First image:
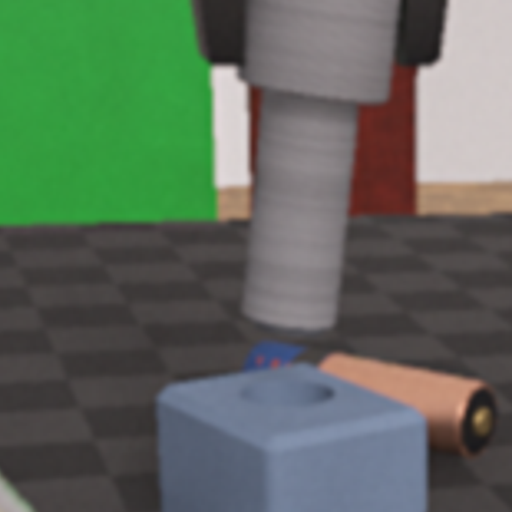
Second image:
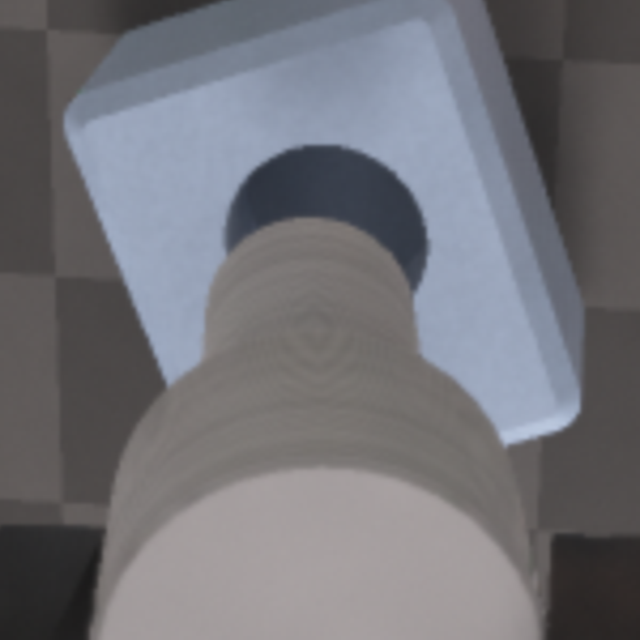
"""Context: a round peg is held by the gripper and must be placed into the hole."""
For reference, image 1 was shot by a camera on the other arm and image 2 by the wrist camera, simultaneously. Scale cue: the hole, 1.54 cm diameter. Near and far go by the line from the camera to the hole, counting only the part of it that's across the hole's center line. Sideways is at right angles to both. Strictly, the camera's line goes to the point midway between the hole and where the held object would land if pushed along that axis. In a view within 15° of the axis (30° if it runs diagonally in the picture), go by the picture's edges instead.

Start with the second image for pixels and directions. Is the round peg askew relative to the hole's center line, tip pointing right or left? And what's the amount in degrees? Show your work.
Tip at [310, 309]
50 mm back along its center line: [319, 612]
If it were straight, that would be at [205, 618]
The difference has a component of 106.2 px right
At about 18.9 px/mm, that's 106.2 / 18.9 = 5.6 mm
Its rear end leans asin(5.6 / 50) = 6° that way, so its tip points left
=> 6 degrees left
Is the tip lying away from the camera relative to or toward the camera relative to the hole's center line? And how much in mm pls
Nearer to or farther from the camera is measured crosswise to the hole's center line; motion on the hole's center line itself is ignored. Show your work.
The second image: tip at [310, 309], hole at [326, 244]
The first image: tip at [288, 329], hole at [287, 393]
Let g be the gap along the axis, d the offset away from the second image's camera, and s the offset to the right in the second image
s ≈ 0.4 mm
In the second image it looks 4.7 mm out along the axis: 0.32 g + 0.95 d = 4.7
In the first image it looks 10.3 mm out along the axis: 0.96 g - 0.28 d - 0.02 s = 10.3
Solving: g = 11.1 mm, d = 1.2 mm
=> 1.2 mm away
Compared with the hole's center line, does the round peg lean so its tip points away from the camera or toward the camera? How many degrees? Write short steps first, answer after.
Tip at [310, 309]
50 mm back along its center line: [319, 612]
If it were straight, that would be at [205, 618]
The difference has a component of 38.8 px toward the camera
At about 16.75 px/mm, that's 38.8 / 16.75 = 2.3 mm
Its rear end leans asin(2.3 / 50) = 3° that way, so its tip points away from the camera
=> 3 degrees away
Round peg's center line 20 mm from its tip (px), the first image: [300, 204]
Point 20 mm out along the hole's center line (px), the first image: [284, 272]
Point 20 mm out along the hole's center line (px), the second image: [295, 333]
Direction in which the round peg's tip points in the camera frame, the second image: [-0.10, -0.41, 0.91]
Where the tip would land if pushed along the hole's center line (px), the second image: [326, 260]
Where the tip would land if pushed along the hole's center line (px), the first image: [289, 395]
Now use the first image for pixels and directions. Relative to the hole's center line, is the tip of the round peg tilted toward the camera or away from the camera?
Toward
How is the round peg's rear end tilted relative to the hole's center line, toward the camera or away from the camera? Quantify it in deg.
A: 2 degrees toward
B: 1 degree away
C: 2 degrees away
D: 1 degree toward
C
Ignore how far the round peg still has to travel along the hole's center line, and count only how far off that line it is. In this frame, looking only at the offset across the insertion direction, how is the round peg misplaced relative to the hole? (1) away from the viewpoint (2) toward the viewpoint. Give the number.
2
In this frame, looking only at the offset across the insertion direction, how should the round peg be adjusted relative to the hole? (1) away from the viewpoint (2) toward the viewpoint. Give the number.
1
